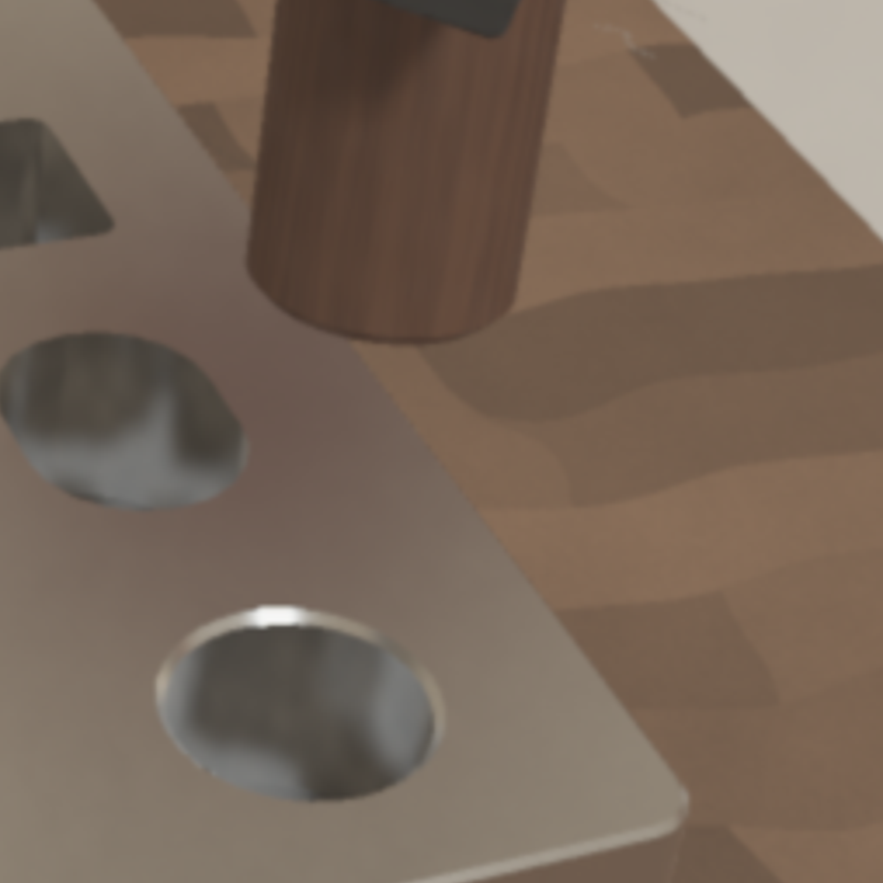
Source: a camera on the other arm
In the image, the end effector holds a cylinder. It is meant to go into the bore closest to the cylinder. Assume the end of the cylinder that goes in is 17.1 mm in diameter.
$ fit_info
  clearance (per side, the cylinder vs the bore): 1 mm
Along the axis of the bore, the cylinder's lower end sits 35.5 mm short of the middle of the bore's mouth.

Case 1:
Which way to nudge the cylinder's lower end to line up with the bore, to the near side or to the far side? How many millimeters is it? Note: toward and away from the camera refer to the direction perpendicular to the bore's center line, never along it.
1 mm to the far side

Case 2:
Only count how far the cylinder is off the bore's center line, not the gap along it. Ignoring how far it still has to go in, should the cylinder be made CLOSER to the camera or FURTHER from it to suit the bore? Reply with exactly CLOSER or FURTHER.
FURTHER

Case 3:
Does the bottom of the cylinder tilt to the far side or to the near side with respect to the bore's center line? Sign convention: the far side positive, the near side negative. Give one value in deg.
-7

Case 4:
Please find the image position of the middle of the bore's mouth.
[300, 702]

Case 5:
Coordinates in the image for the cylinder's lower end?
[378, 291]

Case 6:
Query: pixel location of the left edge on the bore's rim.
[166, 682]

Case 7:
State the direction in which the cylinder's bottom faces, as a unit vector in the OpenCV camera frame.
[-0.10, 0.86, 0.51]

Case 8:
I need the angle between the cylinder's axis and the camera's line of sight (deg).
65

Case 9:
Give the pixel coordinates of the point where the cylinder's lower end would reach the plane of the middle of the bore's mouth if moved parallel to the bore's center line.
[316, 714]

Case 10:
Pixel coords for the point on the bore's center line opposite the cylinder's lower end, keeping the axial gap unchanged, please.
[361, 279]
